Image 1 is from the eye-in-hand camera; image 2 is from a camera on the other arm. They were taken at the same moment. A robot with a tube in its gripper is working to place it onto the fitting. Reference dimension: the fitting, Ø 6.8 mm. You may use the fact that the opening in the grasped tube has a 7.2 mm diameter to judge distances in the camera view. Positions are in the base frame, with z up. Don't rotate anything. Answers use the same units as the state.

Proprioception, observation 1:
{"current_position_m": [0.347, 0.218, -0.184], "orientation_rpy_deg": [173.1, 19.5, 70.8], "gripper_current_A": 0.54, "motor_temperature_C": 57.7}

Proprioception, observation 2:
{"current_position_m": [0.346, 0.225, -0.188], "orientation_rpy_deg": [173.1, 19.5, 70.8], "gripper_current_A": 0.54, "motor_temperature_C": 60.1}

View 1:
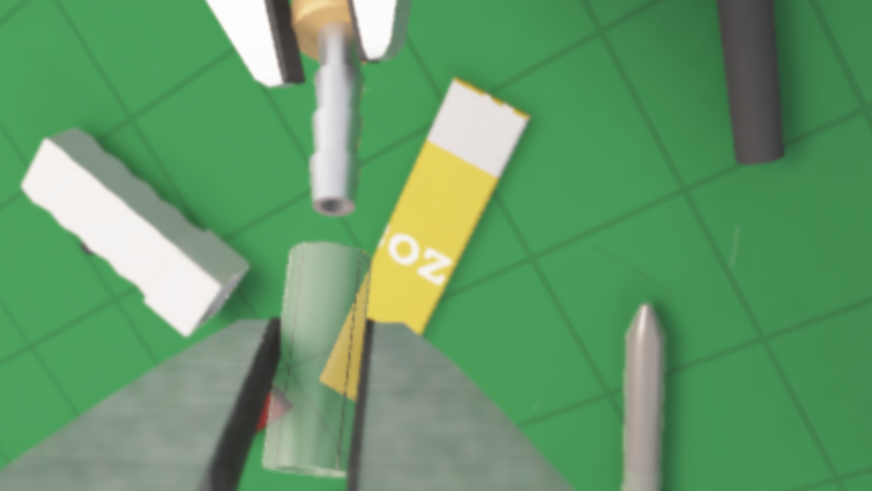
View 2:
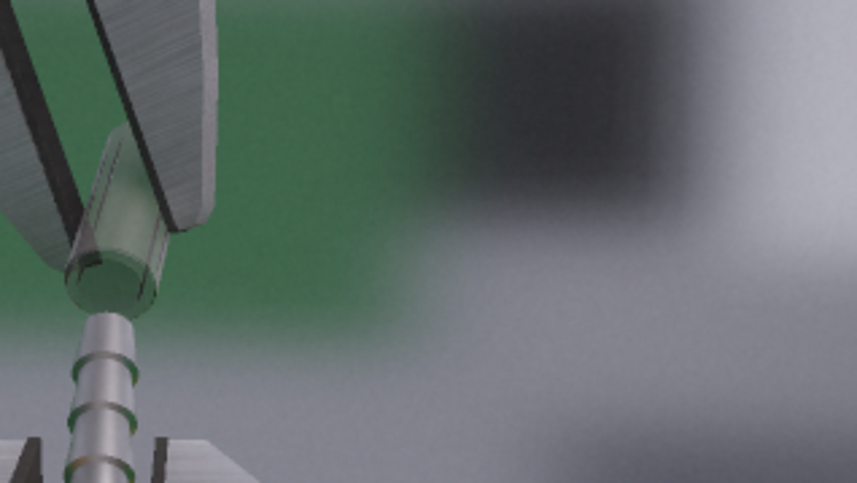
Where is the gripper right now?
[0.346, 0.225, -0.188]

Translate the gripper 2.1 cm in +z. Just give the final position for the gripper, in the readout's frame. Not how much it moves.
[0.346, 0.225, -0.167]

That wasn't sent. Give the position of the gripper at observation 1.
[0.347, 0.218, -0.184]
